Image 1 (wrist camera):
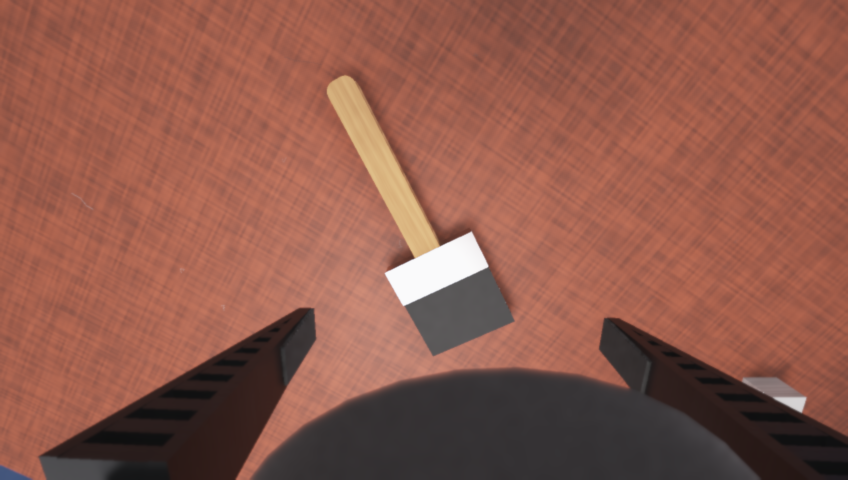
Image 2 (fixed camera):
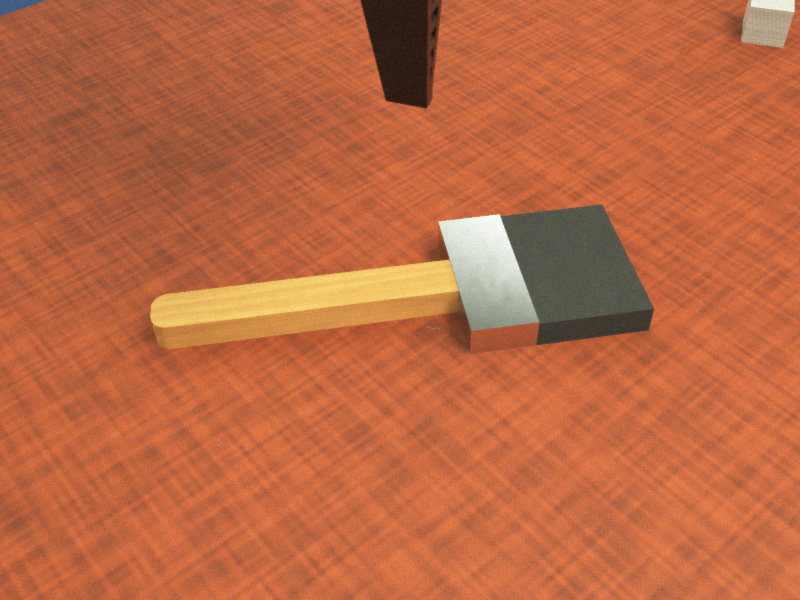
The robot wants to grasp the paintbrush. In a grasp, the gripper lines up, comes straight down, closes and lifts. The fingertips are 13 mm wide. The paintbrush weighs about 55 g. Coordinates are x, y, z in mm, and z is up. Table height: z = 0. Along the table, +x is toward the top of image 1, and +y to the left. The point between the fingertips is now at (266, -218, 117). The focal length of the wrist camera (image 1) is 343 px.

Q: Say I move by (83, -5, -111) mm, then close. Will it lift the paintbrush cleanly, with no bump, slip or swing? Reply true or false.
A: false
